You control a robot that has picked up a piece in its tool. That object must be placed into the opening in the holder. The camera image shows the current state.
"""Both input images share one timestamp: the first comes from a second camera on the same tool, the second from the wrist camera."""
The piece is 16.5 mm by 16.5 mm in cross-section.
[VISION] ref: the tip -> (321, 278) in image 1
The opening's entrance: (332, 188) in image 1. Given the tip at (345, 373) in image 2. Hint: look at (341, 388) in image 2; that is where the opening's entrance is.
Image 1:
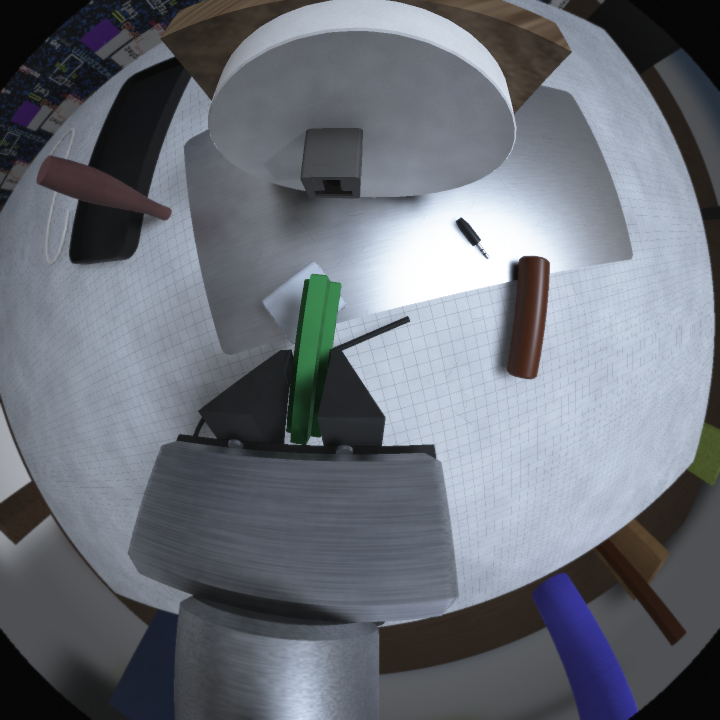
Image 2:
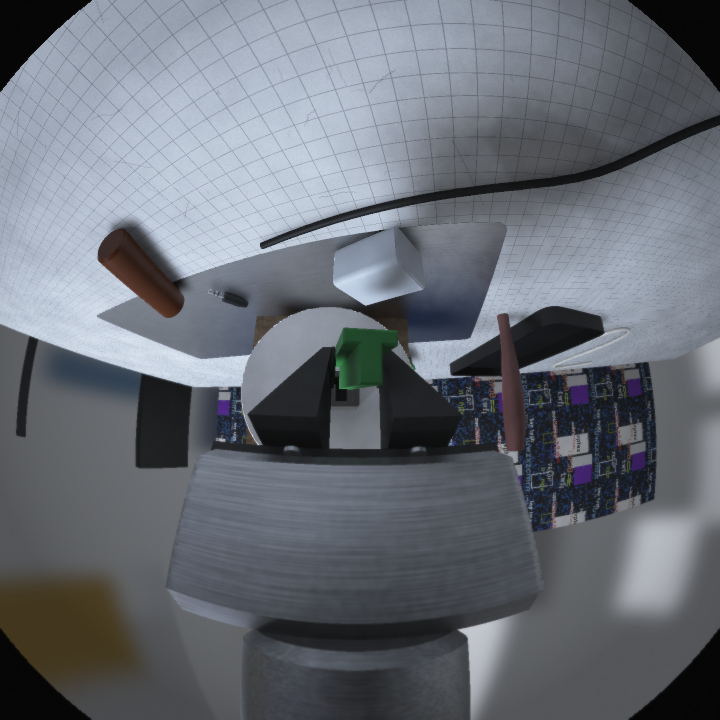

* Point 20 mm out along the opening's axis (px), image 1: (329, 229)
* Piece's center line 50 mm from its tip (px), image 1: (306, 393)
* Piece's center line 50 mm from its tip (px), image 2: (360, 363)
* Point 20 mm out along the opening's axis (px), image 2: (341, 383)
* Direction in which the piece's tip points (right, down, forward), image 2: [-0.15, 0.12, 0.98]
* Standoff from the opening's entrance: 41 mm
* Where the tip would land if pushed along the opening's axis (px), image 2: (345, 386)
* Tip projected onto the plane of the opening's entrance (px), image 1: (327, 189)
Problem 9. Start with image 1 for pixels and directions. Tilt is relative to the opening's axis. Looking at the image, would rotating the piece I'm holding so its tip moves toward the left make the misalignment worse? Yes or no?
No
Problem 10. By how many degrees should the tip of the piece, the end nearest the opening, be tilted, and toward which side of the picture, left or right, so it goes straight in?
6° to the left
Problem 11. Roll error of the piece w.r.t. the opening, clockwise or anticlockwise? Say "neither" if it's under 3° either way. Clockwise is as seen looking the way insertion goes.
neither
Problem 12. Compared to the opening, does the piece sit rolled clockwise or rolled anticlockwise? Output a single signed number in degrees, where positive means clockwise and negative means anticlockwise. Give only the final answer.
0
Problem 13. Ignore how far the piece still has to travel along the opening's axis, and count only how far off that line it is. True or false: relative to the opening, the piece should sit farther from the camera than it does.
False
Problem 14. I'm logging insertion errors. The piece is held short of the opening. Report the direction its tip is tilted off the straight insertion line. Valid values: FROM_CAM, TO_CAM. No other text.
FROM_CAM
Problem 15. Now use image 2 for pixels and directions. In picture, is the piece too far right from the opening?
Yes
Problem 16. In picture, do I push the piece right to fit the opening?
No
